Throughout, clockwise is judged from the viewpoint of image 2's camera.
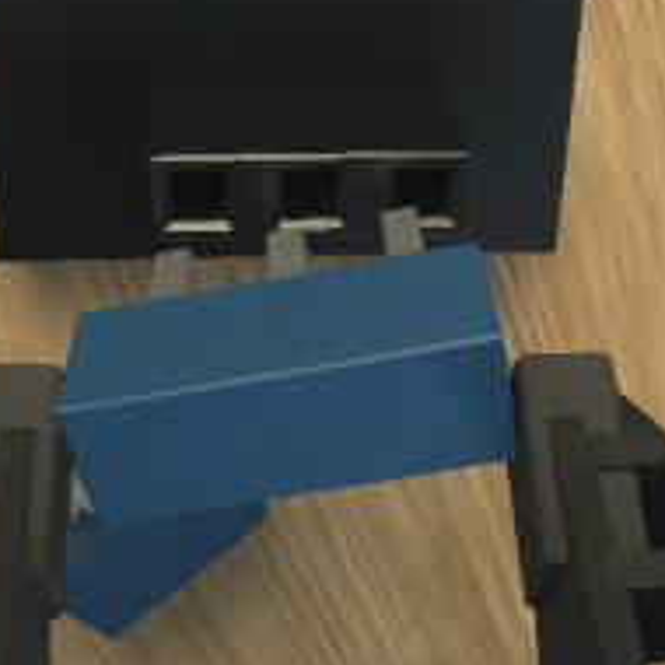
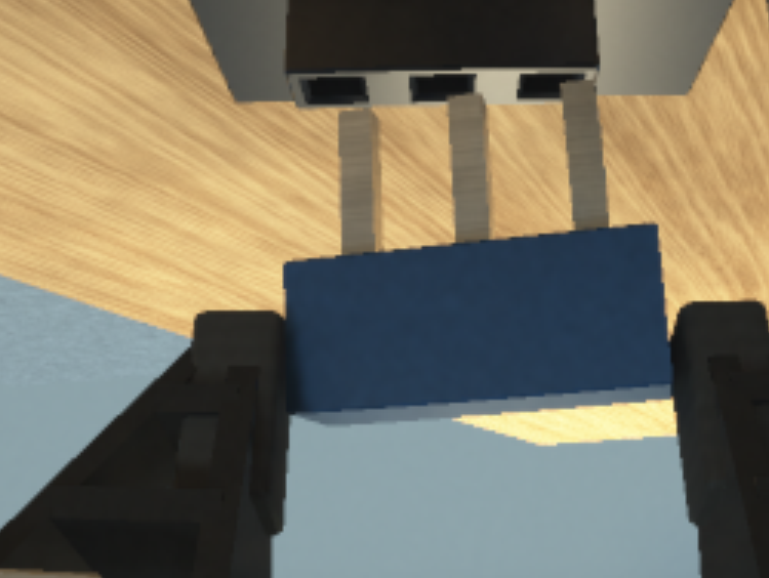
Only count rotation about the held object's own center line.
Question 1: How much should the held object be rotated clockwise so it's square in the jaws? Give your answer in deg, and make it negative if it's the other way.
12
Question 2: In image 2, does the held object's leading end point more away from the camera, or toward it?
away
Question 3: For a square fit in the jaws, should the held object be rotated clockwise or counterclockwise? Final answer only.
clockwise
